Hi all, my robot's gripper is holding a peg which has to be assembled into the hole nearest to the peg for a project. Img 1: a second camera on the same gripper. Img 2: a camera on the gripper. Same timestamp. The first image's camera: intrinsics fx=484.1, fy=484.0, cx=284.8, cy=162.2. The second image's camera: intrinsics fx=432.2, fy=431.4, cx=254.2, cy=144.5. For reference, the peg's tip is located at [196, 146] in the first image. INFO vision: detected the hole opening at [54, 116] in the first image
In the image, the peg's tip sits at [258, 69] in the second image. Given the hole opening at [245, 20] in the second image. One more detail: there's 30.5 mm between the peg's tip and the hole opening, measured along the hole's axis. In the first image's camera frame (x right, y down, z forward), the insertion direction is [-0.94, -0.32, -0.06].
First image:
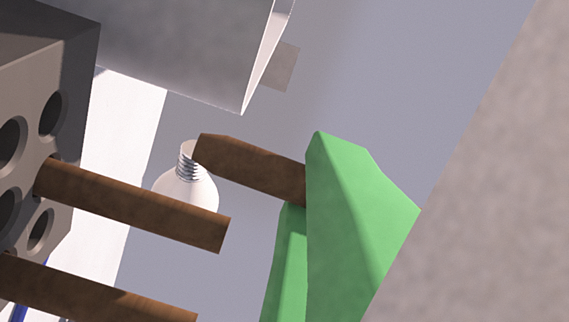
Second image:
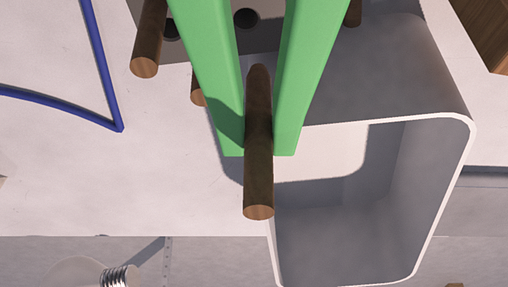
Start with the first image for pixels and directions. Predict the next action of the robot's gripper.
Tilt the peg's rear end 2° nearer to the camera, pivoting on its tip. Move the peg 3.6 mm toward the bottom of the picture and 1.5 mm further from the camera. Then slide it straight in.
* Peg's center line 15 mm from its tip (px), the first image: [262, 170]
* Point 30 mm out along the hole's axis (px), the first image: [189, 161]
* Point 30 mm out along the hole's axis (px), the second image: [247, 68]
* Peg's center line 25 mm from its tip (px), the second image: [258, 121]
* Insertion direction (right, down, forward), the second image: [-0.04, -0.77, 0.63]
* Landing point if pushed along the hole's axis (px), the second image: [255, 20]
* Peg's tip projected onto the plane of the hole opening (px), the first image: [57, 98]

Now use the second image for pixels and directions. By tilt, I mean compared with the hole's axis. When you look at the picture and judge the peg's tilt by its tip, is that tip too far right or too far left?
The tip is too far right.

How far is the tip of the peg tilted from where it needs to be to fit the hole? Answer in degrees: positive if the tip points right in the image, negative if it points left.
+2°
